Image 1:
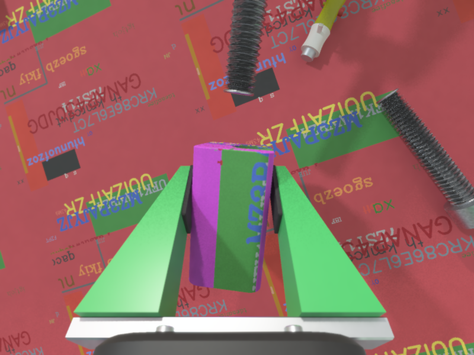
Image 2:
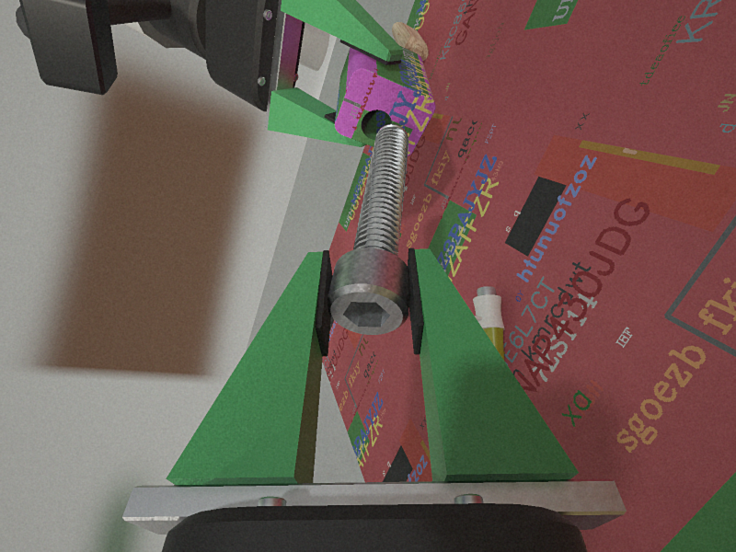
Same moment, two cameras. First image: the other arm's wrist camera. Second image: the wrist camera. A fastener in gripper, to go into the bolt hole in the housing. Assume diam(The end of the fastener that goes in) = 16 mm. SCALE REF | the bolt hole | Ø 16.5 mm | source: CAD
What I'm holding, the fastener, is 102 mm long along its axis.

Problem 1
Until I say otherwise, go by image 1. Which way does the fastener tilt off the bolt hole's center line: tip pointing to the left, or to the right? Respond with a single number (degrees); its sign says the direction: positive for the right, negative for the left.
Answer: -4
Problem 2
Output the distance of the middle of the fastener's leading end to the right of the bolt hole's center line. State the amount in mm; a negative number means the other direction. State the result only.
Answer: -7
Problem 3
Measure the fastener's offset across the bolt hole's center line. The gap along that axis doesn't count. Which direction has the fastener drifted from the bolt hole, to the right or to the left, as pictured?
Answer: It has drifted to the left.
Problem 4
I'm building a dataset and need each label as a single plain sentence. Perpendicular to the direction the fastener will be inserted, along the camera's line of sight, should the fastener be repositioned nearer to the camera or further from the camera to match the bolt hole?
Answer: It should be repositioned nearer to the camera.
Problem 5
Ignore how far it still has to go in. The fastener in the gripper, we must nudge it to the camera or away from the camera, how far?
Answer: To the camera, 5 mm.
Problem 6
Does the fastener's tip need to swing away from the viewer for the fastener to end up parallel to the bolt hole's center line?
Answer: no
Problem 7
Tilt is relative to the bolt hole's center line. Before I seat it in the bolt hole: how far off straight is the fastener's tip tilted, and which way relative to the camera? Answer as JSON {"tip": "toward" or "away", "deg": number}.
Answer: {"tip": "away", "deg": 6}
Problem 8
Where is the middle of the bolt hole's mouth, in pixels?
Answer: (248, 147)
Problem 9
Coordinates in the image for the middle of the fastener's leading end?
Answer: (238, 94)
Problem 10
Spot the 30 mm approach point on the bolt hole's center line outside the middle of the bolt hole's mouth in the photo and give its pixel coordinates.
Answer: (253, 83)
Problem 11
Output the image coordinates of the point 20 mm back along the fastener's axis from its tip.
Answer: (244, 49)
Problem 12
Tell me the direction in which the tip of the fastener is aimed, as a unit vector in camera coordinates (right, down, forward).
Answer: [-0.13, 0.94, 0.30]
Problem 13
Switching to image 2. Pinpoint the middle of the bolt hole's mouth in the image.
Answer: (376, 125)
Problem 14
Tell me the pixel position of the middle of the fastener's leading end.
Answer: (392, 139)
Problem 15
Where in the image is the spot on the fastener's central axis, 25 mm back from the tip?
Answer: (387, 169)
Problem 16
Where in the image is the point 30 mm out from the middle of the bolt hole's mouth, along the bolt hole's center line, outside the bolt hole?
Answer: (377, 154)
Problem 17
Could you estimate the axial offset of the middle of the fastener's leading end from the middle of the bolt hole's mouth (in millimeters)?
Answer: 25 mm
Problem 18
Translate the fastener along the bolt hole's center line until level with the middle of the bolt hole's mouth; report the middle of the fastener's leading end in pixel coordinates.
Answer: (389, 115)
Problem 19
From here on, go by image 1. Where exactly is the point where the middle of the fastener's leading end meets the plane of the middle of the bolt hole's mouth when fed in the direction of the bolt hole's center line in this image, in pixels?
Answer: (234, 145)
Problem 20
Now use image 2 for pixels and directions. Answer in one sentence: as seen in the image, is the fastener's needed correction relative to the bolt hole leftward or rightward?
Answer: Its needed correction is leftward.
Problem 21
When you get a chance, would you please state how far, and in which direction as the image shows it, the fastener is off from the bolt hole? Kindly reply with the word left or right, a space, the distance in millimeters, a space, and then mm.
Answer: right 7 mm
